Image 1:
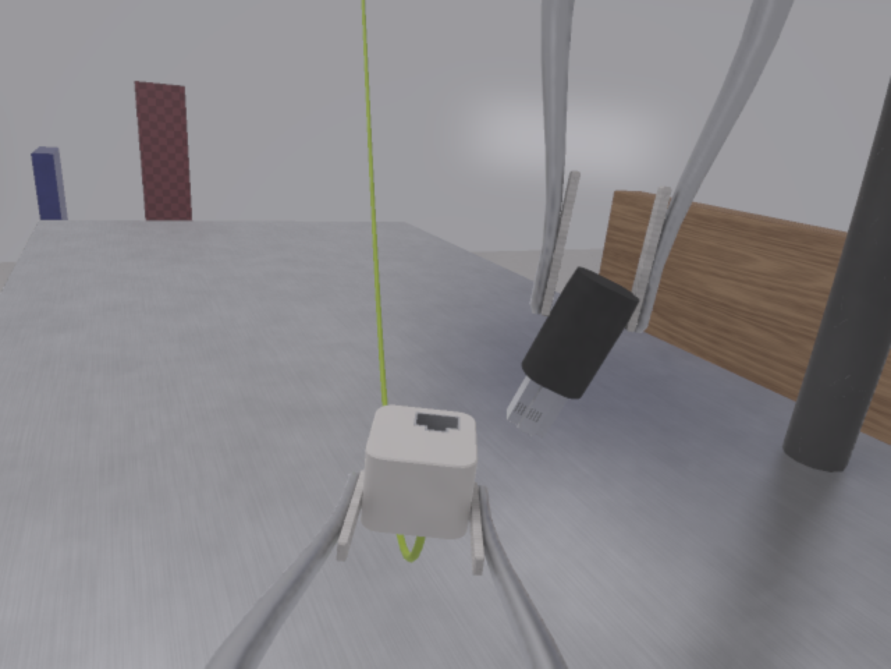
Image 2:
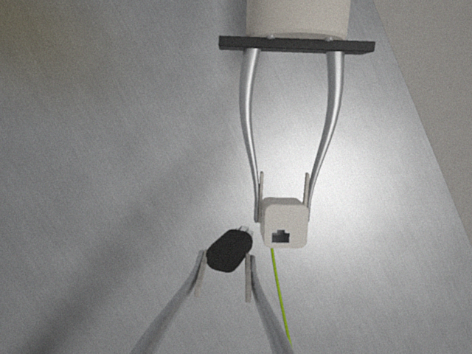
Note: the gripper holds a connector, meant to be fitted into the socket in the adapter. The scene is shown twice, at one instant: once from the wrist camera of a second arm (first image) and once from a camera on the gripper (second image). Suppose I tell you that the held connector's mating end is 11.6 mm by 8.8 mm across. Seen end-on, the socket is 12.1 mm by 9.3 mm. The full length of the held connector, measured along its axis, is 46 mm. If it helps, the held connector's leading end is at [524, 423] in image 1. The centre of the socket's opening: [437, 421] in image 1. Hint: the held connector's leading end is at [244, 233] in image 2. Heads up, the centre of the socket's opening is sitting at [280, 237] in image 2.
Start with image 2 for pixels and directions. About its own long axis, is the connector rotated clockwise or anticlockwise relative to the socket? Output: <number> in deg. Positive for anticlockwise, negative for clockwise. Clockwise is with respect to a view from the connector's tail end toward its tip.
-4

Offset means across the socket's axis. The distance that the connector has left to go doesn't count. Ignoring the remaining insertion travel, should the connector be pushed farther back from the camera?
Yes.

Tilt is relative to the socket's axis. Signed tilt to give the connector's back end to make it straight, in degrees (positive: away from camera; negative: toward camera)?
+9°

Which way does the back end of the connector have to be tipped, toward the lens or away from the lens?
Away from the lens

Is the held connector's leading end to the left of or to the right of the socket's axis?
Left
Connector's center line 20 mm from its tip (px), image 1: [559, 366]
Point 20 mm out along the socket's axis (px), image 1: [444, 357]
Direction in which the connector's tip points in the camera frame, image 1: [-0.42, 0.84, 0.34]
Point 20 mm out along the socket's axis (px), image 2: [286, 249]
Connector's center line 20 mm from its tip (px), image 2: [235, 243]
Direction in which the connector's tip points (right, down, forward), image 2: [0.29, -0.11, 0.95]
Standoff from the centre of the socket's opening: 4.1 mm
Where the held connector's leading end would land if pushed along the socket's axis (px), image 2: [244, 231]
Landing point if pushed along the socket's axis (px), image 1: [522, 436]

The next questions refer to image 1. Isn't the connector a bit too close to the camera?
Yes

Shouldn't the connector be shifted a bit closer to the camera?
No
